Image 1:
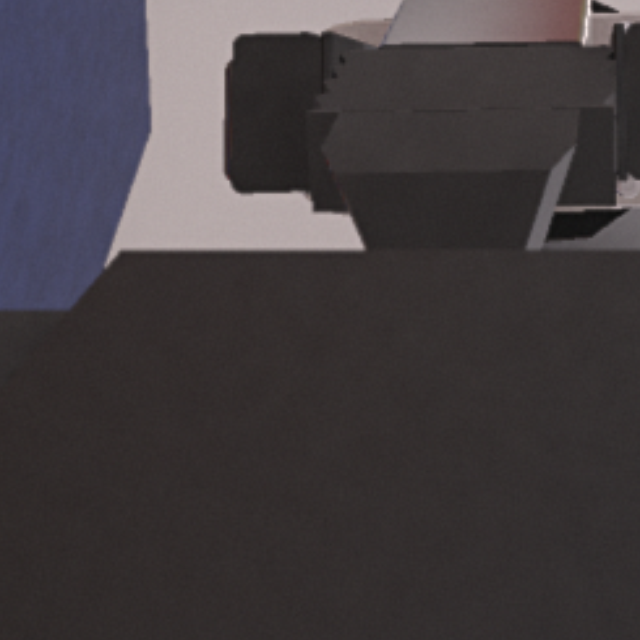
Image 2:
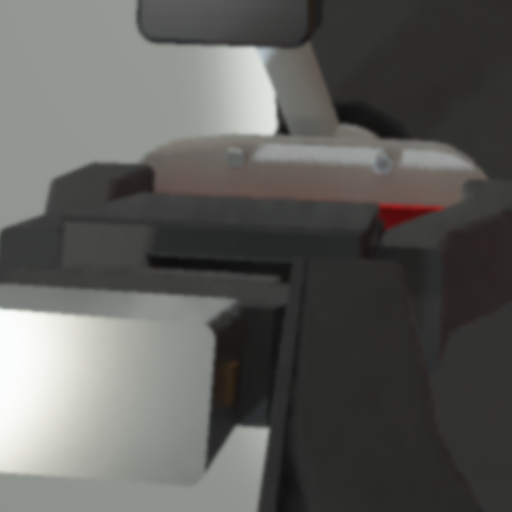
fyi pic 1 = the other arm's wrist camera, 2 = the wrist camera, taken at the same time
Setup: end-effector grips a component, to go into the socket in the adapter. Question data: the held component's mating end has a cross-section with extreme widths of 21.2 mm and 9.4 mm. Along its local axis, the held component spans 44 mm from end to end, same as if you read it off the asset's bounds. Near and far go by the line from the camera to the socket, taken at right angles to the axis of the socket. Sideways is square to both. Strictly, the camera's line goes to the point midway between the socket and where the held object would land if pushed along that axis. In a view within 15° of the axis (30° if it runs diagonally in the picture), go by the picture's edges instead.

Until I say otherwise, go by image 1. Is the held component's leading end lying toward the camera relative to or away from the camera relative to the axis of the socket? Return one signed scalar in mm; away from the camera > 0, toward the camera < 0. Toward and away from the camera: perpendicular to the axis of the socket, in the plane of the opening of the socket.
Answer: -2.6

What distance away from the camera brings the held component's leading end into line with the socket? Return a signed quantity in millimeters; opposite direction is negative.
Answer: 2.6

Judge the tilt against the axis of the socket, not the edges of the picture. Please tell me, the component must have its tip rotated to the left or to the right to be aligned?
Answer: To the left.

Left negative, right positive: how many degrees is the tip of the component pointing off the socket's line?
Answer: 2°

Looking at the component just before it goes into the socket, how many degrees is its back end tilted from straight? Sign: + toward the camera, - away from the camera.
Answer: +2°

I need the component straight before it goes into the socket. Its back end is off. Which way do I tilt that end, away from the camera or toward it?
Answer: Away from the camera.

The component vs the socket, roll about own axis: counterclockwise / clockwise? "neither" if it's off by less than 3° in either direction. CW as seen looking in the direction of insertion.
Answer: neither

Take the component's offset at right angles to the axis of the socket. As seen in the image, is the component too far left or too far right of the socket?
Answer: Too far right

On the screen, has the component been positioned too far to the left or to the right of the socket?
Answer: It has been positioned too far to the right.

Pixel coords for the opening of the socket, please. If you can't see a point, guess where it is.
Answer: [367, 372]

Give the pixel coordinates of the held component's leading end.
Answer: [446, 215]

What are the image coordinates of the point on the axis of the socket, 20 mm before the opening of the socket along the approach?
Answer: [417, 247]

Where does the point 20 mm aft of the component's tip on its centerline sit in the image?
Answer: [473, 120]

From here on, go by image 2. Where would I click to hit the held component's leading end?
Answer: [179, 315]

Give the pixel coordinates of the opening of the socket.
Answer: [233, 301]

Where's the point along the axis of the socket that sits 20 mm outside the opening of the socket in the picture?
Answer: [201, 332]

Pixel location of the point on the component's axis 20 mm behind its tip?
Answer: [135, 342]

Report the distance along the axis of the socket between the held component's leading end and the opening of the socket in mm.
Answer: 21.9 mm

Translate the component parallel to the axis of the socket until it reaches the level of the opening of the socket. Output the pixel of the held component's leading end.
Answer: [217, 284]

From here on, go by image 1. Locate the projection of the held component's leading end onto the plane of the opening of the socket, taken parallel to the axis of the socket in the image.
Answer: [397, 345]

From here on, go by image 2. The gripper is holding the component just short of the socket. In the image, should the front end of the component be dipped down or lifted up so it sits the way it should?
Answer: up

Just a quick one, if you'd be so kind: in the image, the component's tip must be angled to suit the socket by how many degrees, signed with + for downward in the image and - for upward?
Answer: -3°
